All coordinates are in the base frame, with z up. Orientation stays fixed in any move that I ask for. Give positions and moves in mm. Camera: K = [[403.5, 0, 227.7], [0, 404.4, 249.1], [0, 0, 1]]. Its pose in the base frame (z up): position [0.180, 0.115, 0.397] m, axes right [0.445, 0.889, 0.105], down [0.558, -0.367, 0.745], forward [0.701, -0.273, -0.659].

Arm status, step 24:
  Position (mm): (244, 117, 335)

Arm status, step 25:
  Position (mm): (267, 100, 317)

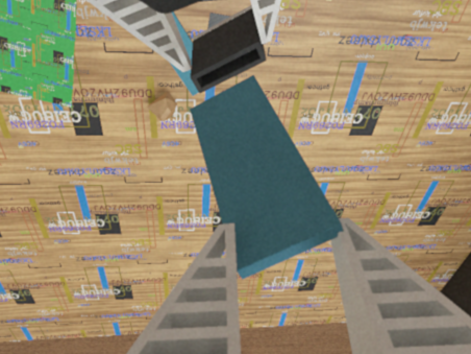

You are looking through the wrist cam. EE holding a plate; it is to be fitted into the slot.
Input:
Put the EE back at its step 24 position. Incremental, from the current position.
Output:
(-23, 17, 18)
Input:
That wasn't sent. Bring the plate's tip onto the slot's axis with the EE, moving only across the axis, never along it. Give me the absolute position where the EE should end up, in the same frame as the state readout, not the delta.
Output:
(267, 103, 317)
